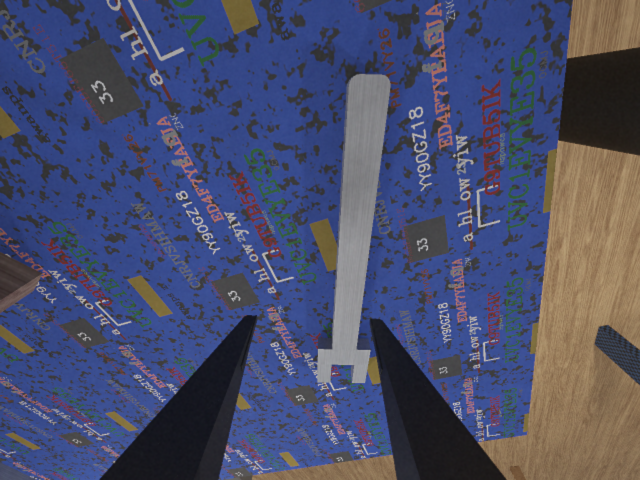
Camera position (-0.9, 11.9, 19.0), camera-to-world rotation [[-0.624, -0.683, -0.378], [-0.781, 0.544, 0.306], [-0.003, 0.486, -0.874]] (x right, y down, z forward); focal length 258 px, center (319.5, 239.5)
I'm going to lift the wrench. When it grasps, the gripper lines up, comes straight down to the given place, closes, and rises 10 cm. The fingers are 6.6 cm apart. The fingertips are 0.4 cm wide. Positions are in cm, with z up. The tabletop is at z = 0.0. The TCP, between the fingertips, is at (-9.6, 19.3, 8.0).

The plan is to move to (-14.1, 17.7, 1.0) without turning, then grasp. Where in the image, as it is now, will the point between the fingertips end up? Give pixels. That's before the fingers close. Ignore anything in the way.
(362, 279)

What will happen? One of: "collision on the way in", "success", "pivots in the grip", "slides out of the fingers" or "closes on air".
success

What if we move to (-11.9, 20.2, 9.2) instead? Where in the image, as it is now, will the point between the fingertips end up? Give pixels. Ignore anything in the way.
(325, 364)

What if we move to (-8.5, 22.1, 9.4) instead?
(261, 350)

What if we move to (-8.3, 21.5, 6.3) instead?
(276, 303)

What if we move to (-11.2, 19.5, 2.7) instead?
(327, 281)

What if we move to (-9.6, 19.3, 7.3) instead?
(313, 310)

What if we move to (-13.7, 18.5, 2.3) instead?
(354, 290)

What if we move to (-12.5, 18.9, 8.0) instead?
(348, 342)

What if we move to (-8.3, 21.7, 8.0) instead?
(269, 324)
